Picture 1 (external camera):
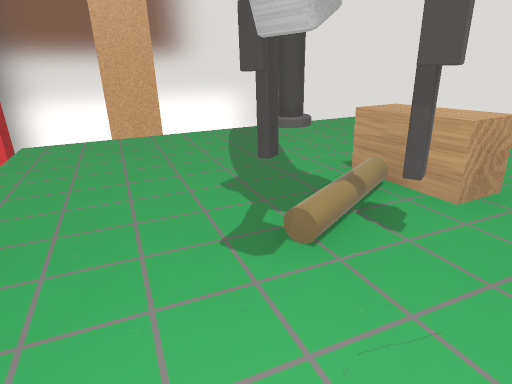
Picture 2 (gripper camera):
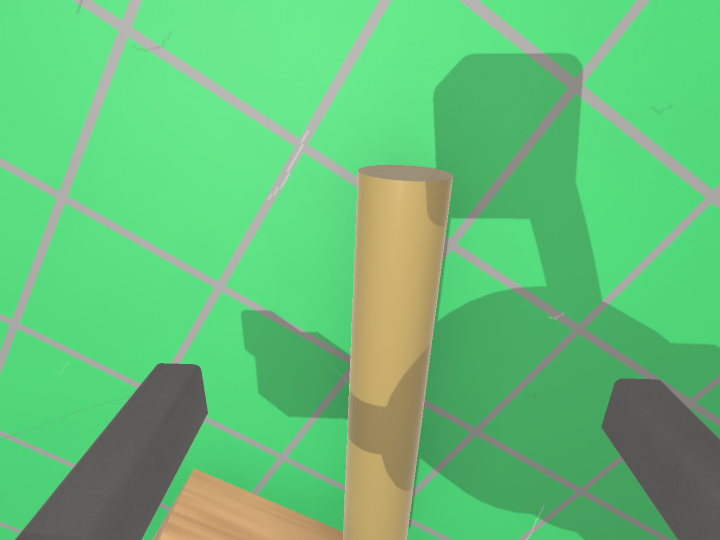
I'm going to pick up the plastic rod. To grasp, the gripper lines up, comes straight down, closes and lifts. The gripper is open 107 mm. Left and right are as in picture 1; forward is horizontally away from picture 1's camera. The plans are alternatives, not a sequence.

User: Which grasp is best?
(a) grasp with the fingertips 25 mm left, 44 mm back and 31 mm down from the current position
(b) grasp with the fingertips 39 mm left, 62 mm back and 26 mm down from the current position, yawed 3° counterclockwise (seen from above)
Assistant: (a)

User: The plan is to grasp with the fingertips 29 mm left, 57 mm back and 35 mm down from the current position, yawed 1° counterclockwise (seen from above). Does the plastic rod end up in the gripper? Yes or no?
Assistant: No

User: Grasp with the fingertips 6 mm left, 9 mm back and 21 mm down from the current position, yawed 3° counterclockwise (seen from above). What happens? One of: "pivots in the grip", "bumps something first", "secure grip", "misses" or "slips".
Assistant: slips

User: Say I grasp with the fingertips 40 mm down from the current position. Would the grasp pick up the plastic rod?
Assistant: Yes

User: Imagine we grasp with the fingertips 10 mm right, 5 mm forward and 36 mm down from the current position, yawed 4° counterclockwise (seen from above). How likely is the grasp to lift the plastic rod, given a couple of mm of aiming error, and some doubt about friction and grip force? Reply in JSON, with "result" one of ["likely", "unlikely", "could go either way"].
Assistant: {"result": "likely"}

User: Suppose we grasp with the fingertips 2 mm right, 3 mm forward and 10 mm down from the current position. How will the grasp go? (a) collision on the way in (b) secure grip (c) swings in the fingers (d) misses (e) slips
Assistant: d

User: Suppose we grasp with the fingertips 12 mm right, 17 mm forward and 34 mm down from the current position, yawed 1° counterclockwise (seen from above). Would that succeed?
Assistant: Yes

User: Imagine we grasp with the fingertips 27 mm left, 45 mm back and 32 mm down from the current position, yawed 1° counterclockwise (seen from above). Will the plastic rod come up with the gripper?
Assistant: Yes

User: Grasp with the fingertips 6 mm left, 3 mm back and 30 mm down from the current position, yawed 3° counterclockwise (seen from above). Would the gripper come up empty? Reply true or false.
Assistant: false

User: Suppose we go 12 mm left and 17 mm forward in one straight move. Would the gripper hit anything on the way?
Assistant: No.

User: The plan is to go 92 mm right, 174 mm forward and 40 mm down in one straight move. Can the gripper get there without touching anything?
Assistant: No.

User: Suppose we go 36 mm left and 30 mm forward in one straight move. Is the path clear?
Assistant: Yes
